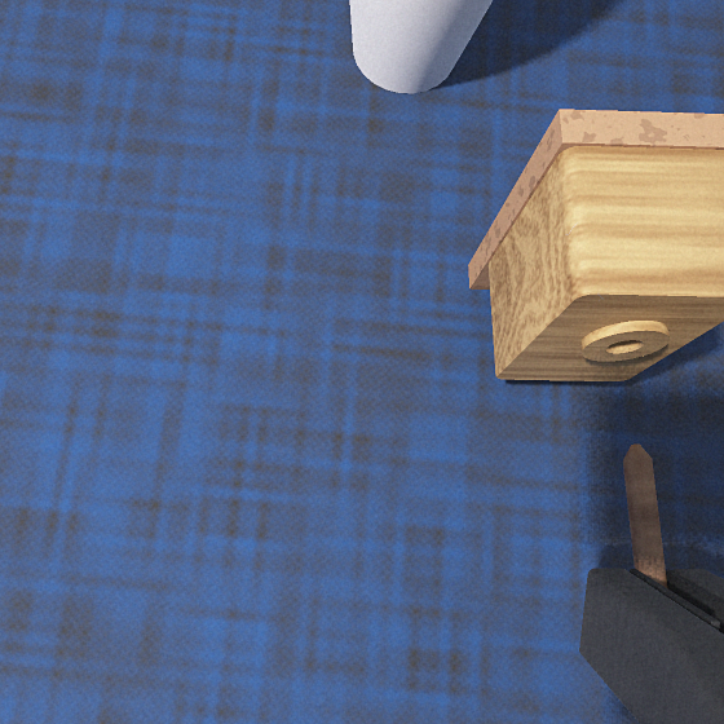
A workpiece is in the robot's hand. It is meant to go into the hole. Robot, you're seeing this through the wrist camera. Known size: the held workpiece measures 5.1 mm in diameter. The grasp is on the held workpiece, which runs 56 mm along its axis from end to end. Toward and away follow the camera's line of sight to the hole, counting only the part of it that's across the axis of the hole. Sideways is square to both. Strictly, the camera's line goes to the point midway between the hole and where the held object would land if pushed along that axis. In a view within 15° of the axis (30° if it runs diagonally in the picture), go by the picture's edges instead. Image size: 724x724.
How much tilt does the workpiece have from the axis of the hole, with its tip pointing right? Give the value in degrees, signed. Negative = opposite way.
0
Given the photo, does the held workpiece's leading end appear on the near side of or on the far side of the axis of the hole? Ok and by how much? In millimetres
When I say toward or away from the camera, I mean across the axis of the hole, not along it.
Far side, 2.8 mm
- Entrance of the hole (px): (624, 346)
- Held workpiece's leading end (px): (635, 444)
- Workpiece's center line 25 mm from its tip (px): (650, 572)
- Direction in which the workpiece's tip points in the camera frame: [0.01, -0.98, 0.22]
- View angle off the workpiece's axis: 78 degrees
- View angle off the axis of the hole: 70 degrees
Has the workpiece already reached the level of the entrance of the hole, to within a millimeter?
No
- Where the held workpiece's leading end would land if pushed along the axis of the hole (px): (624, 351)
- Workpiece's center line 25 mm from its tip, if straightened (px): (650, 572)
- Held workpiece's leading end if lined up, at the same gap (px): (635, 441)
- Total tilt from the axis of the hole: 0 degrees
